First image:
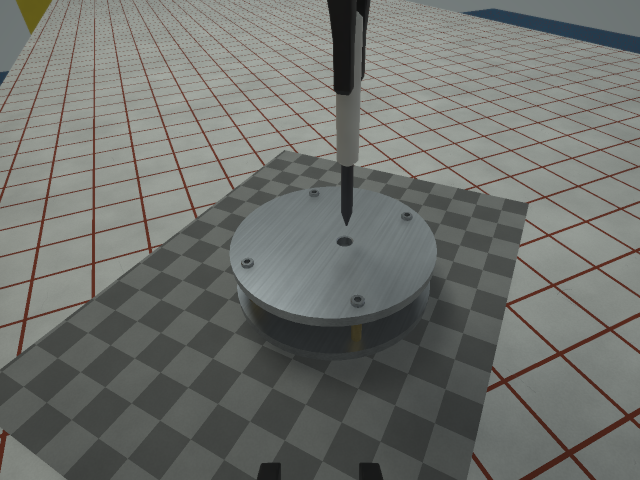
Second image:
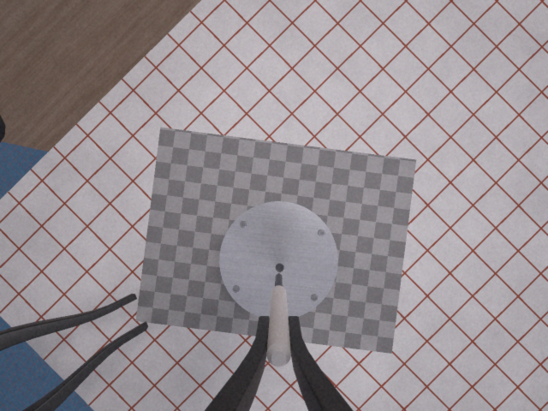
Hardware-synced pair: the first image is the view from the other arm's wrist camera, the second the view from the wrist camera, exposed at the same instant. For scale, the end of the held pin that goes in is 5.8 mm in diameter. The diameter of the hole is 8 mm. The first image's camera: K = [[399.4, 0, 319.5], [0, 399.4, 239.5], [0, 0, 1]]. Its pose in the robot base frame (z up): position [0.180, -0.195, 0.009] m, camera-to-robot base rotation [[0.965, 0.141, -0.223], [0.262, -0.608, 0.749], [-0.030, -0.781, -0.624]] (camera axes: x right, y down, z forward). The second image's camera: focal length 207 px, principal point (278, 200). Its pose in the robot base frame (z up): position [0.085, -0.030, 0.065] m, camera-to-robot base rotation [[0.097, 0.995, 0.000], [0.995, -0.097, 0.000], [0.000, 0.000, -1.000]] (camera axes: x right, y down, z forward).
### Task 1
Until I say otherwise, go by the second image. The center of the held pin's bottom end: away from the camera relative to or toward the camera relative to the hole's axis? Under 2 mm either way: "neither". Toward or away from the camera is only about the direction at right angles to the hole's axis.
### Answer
neither
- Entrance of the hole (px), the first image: (344, 241)
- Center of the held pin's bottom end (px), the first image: (346, 225)
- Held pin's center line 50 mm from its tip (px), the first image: (347, 132)
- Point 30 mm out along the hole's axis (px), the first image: (345, 192)
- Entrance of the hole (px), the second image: (279, 268)
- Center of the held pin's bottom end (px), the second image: (278, 273)
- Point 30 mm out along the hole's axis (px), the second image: (279, 280)
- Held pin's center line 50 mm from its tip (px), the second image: (278, 302)
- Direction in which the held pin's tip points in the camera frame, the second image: [0.00, 0.00, 1.00]
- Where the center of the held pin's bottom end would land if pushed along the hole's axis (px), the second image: (278, 269)
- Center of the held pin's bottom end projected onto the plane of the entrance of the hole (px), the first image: (346, 242)
